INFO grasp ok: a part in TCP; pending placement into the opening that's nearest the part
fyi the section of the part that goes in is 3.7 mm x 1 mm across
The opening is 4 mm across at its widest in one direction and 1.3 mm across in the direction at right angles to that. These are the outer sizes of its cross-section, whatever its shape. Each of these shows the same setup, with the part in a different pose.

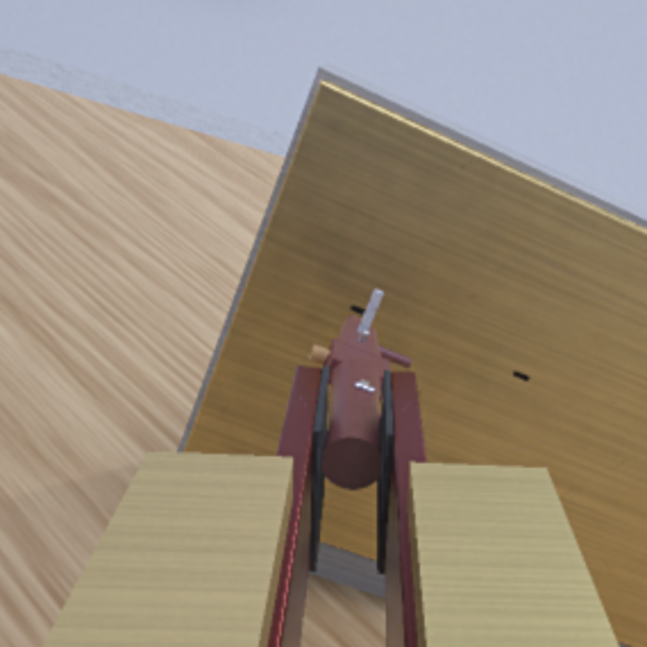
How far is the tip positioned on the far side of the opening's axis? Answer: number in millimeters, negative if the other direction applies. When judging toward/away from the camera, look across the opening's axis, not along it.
0
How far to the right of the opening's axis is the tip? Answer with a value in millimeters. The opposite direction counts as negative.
0
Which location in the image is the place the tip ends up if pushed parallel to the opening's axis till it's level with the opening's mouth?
[359, 309]
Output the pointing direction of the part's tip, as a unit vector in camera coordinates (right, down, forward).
[-0.09, -0.39, 0.92]

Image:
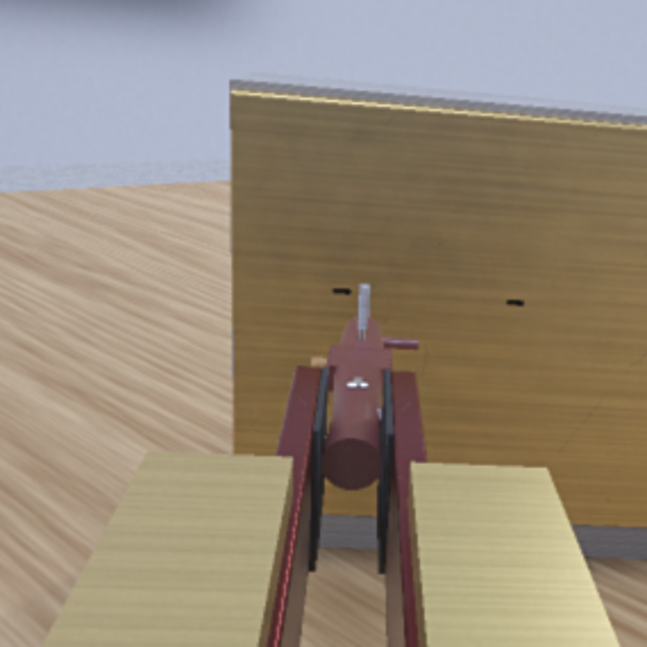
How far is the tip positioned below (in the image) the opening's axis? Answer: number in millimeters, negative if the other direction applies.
2
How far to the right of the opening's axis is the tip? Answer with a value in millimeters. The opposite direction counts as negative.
5
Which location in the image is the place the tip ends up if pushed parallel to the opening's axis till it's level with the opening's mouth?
[365, 298]
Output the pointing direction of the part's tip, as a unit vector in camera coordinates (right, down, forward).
[-0.07, -0.40, 0.91]

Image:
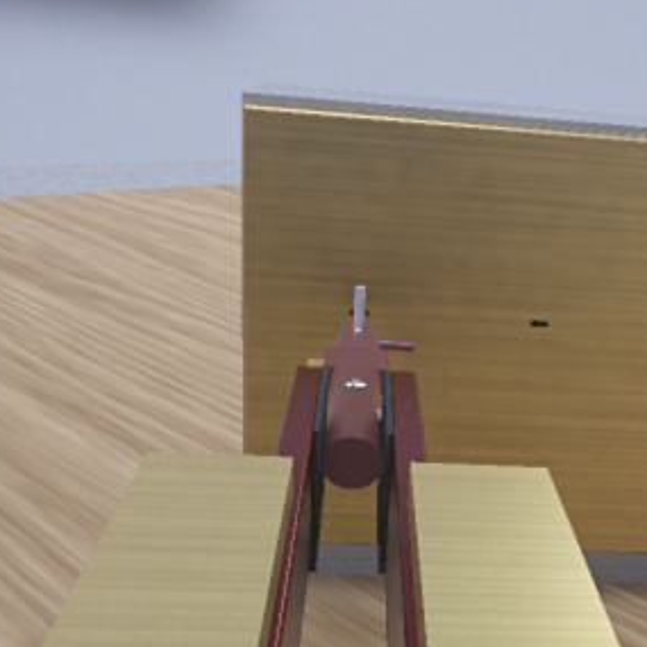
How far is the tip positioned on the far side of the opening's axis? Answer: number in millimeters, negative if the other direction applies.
0
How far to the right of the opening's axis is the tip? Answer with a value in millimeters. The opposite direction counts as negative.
0
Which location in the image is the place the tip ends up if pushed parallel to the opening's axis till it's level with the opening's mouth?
[359, 312]
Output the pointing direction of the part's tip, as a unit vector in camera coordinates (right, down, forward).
[-0.09, -0.39, 0.92]
